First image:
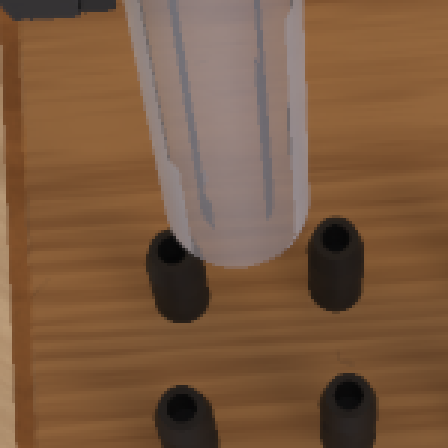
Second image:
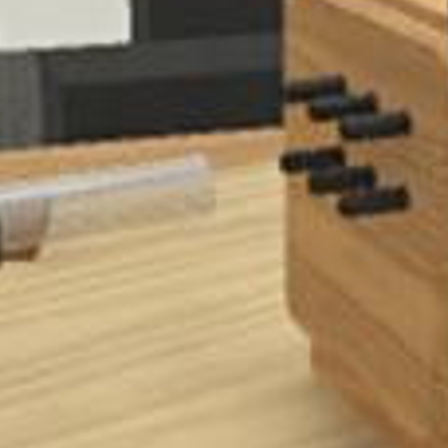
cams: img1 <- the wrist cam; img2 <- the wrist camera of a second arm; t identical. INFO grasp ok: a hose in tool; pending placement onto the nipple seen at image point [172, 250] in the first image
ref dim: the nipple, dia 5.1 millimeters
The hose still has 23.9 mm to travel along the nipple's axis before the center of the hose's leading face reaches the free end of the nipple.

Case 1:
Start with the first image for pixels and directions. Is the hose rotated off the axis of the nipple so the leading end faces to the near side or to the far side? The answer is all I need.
near side

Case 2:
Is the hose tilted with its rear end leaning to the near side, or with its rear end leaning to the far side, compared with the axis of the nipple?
far side

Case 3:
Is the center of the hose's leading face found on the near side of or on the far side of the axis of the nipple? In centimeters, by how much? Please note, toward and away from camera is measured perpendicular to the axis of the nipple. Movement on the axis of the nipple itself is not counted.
0.56 cm to the near side

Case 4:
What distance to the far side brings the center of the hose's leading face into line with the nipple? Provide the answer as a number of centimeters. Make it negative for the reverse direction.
0.56

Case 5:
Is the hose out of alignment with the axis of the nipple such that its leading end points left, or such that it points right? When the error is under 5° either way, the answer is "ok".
ok
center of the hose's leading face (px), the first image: (237, 201)
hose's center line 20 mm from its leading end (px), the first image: (224, 87)
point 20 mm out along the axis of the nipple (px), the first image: (153, 164)
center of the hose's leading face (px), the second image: (206, 186)
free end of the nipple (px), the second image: (341, 206)
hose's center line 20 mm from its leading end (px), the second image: (99, 203)
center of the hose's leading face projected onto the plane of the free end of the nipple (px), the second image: (327, 170)
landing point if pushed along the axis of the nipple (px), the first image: (249, 299)

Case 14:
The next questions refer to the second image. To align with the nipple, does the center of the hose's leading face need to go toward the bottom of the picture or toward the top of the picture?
down

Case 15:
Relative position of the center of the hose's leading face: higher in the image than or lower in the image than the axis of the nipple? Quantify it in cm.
0.68 cm higher
